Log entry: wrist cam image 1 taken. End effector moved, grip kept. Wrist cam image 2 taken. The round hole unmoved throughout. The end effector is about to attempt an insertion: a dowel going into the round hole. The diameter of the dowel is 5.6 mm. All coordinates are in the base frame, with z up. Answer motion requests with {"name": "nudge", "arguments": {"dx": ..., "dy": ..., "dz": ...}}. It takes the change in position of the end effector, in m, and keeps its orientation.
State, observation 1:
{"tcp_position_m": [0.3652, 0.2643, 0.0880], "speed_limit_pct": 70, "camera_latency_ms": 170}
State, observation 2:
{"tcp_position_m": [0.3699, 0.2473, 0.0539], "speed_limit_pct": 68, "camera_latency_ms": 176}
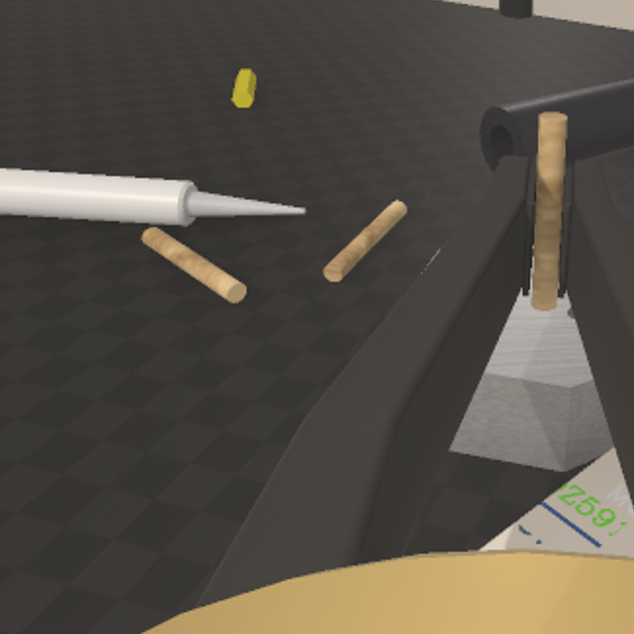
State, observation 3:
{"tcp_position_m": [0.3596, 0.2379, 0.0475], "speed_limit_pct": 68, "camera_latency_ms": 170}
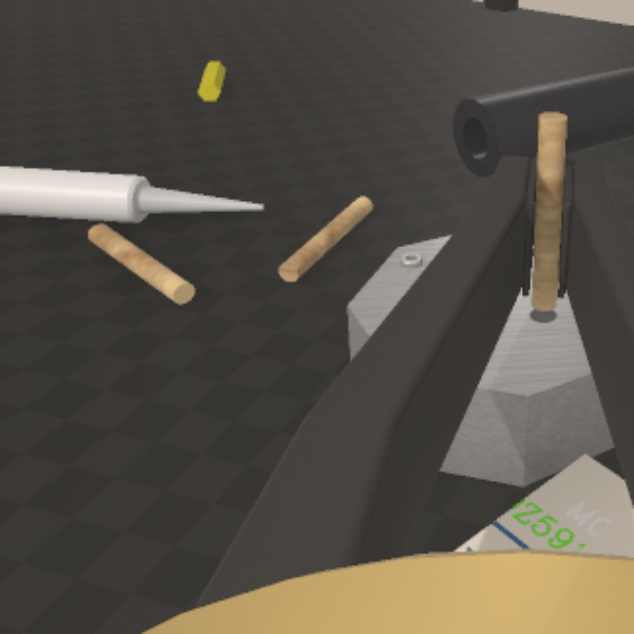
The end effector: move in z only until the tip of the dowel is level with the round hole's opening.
{"name": "nudge", "arguments": {"dx": 0.0000, "dy": 0.0000, "dz": -0.0017}}
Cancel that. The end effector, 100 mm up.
{"name": "nudge", "arguments": {"dx": 0.0000, "dy": 0.0000, "dz": 0.1000}}
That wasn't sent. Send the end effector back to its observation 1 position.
{"name": "nudge", "arguments": {"dx": 0.0056, "dy": 0.0264, "dz": 0.0405}}
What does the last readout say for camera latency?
170 ms
